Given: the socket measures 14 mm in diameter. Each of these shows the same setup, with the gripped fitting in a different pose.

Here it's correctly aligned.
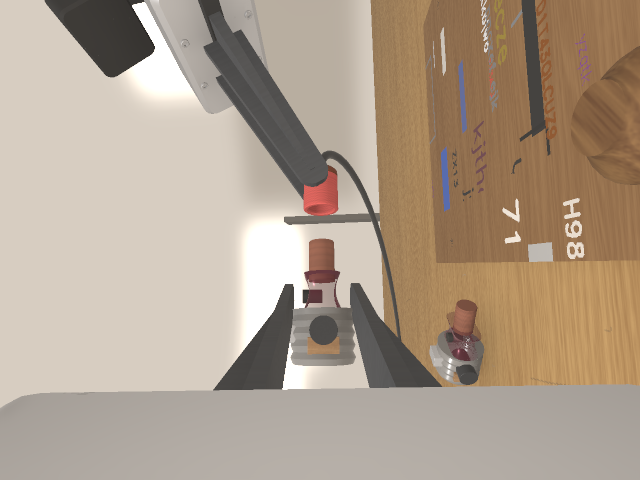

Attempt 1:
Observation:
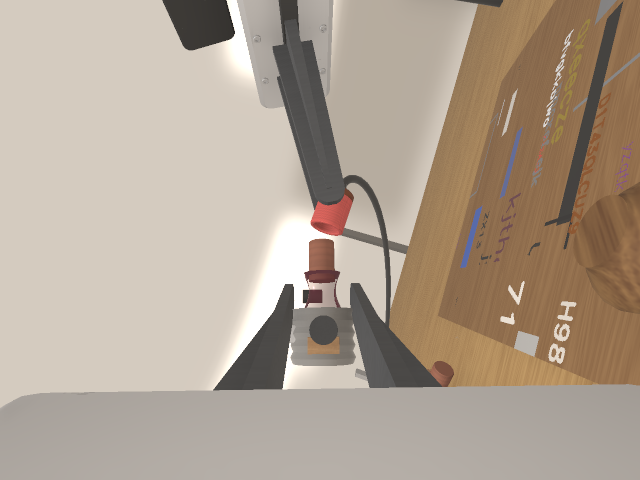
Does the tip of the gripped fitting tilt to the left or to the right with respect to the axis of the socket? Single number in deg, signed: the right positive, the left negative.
-19.3
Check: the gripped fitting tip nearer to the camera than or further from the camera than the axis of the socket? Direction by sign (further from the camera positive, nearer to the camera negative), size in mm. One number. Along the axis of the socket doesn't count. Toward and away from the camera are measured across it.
-5.3
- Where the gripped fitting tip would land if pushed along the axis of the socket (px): (327, 225)
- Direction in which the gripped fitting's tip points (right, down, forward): [-0.01, -0.96, 0.27]

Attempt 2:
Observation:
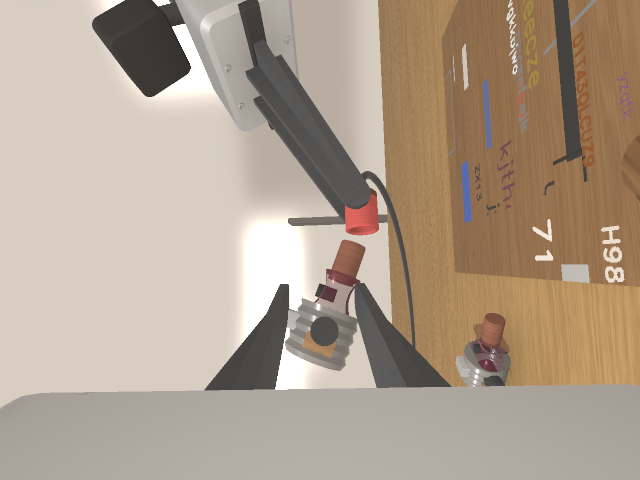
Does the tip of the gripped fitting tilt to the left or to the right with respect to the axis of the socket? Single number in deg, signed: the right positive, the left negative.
21.4
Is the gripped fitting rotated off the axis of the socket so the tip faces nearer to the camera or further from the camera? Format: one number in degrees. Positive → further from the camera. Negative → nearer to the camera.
-1.2
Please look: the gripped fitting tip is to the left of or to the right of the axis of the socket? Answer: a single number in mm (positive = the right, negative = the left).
-4.9
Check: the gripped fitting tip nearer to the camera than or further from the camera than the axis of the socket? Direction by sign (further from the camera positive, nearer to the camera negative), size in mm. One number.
-13.2
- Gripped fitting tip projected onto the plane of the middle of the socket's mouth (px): (353, 224)
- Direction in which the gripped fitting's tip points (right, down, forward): [0.35, -0.92, 0.19]

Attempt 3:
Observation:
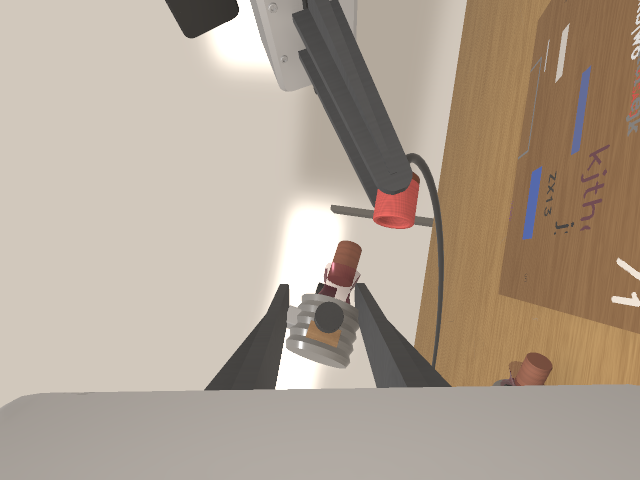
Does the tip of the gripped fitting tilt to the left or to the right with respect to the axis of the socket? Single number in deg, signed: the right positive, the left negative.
5.5
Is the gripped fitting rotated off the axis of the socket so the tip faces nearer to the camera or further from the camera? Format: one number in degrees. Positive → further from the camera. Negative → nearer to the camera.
14.0
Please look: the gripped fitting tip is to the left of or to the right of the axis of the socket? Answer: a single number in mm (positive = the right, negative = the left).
-19.2
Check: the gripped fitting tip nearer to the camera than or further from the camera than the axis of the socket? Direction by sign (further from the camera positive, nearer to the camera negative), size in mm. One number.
27.9
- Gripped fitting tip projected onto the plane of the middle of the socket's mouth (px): (352, 232)
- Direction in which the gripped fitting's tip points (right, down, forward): [0.31, -0.85, 0.44]

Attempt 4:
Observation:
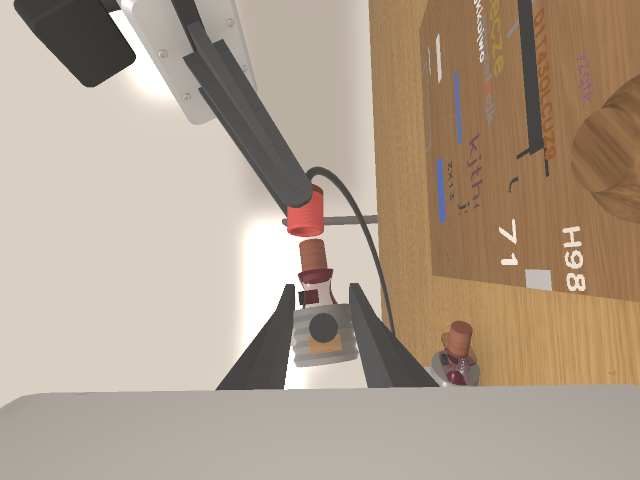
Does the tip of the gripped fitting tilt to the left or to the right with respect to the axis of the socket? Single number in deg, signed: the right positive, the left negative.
-6.8
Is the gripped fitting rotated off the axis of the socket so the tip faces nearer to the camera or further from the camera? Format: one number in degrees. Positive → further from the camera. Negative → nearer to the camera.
2.0
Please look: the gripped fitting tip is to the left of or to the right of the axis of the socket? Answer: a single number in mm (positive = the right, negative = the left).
3.1
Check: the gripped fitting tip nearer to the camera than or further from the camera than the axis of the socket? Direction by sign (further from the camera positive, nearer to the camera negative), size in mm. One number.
7.7
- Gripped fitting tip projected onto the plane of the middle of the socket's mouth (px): (311, 236)
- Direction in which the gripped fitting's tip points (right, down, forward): [-0.13, -0.95, 0.30]

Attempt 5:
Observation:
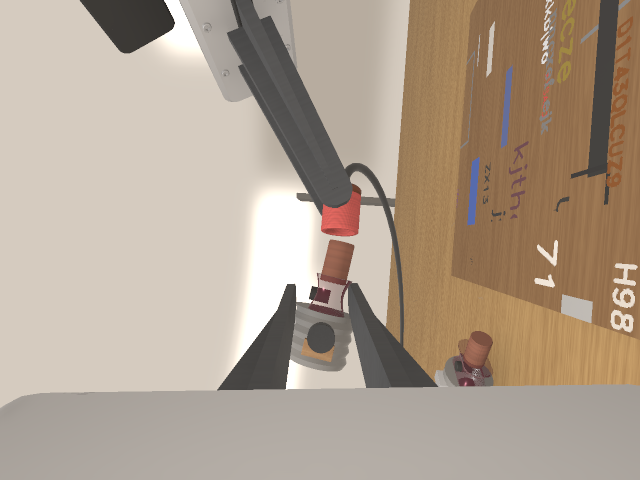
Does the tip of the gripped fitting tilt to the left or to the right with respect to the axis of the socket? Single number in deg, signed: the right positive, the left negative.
8.7
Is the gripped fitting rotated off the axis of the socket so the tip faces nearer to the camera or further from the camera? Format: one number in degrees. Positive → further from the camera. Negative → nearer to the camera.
-5.8
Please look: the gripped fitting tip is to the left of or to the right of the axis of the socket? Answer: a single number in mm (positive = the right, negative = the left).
1.8
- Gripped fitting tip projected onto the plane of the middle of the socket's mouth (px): (342, 235)
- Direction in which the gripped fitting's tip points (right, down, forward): [0.24, -0.97, 0.09]

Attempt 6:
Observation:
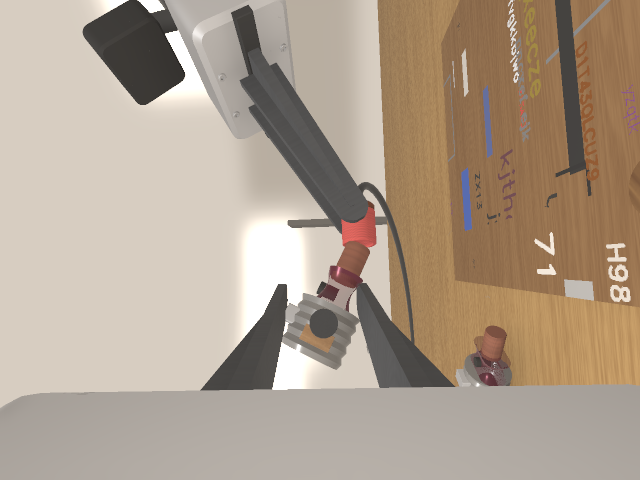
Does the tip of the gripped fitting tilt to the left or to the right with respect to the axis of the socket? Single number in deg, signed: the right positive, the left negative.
25.5
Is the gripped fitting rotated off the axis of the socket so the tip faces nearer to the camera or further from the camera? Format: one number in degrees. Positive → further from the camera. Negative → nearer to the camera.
6.2
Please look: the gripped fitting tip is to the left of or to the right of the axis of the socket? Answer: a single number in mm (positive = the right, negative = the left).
-0.4
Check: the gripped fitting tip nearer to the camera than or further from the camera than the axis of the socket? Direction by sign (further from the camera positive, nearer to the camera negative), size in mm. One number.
-6.5
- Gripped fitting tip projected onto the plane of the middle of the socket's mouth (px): (358, 241)
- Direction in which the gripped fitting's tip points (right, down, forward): [0.43, -0.86, 0.29]
